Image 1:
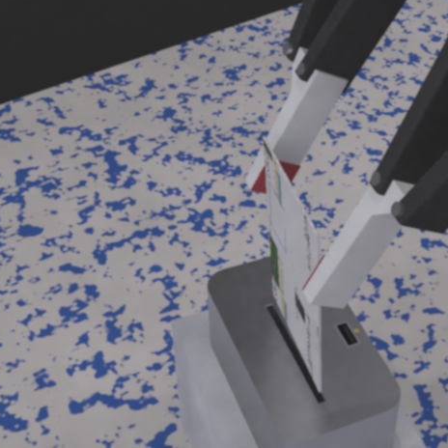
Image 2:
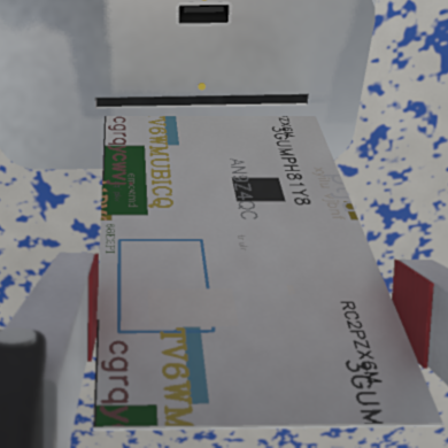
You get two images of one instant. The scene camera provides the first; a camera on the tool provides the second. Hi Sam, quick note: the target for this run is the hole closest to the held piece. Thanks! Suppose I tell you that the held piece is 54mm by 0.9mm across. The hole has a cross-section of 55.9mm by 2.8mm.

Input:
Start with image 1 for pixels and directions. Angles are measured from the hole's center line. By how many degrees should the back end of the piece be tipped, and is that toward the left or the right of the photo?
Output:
2.6°, toward the right.

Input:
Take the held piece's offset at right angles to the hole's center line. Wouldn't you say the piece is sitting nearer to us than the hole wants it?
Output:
Yes

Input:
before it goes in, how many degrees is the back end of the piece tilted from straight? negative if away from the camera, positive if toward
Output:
+3.2°

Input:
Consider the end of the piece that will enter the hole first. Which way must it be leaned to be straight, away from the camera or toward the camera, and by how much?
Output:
Toward the camera, 3.2°

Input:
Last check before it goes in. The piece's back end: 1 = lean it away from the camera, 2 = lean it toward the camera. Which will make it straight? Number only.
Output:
1

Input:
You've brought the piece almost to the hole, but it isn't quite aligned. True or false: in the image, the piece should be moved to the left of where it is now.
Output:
True

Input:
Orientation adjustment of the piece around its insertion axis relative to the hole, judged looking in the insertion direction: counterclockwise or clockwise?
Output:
counterclockwise
